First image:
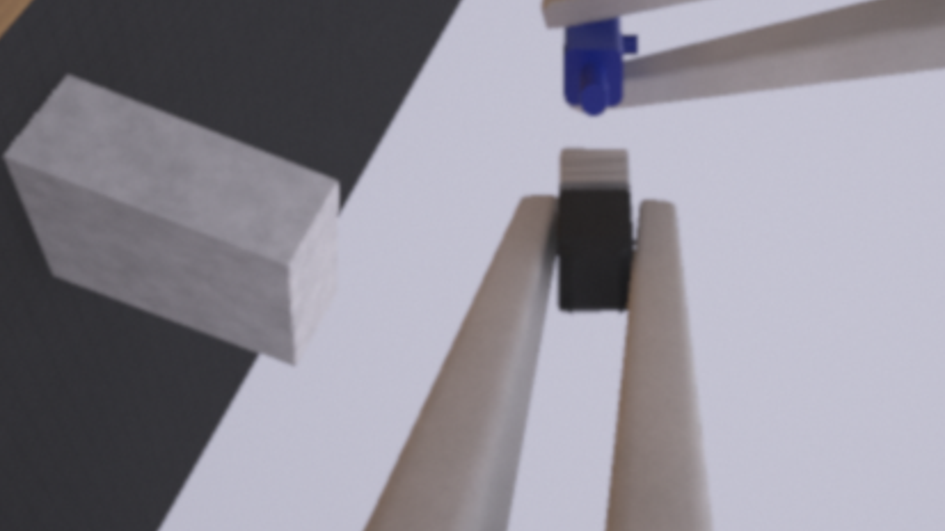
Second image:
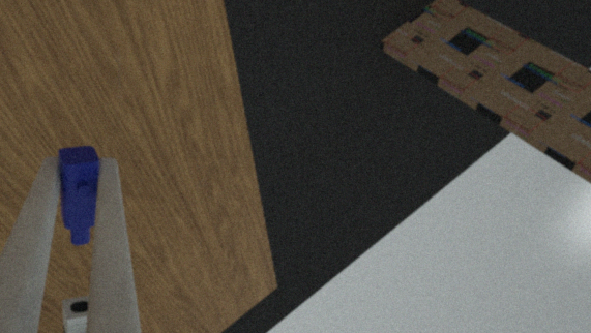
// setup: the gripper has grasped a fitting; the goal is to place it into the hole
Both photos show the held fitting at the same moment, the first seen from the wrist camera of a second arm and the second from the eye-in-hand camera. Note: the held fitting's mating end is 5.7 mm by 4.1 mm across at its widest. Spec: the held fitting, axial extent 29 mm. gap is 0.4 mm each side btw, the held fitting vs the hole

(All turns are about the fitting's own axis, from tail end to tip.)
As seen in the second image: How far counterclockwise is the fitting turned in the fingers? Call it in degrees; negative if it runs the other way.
14
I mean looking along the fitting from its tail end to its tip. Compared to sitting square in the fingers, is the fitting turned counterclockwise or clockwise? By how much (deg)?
counterclockwise, 14 degrees
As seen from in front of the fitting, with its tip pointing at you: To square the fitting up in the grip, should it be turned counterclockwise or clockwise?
counterclockwise
